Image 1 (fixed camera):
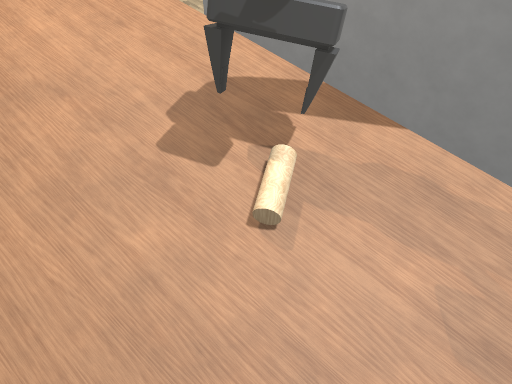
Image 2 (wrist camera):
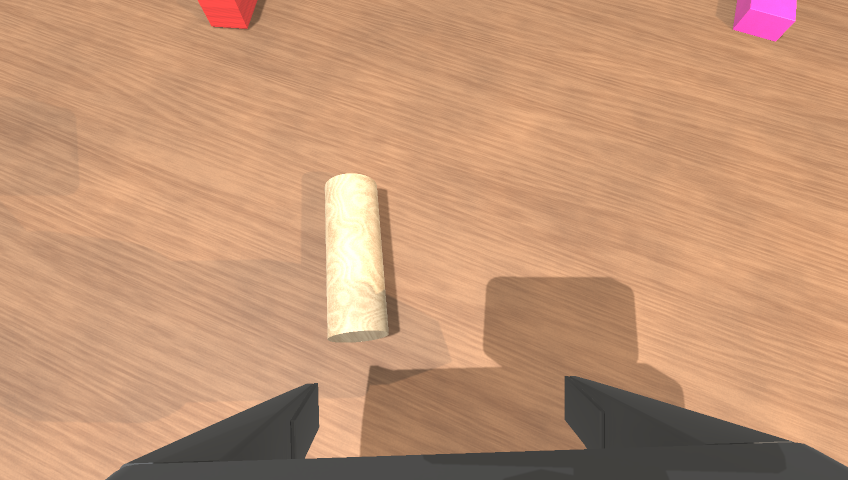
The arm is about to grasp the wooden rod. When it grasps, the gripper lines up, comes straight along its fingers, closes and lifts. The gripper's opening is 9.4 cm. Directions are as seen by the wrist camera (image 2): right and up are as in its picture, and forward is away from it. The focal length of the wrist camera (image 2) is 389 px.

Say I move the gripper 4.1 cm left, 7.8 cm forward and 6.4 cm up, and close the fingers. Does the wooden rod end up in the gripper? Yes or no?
Yes

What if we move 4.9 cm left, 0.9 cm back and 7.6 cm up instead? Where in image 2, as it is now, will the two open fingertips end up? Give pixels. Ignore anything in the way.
(175, 202) and (438, 198)

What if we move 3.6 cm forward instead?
(339, 372) and (537, 367)

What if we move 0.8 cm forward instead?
(324, 397) and (557, 390)
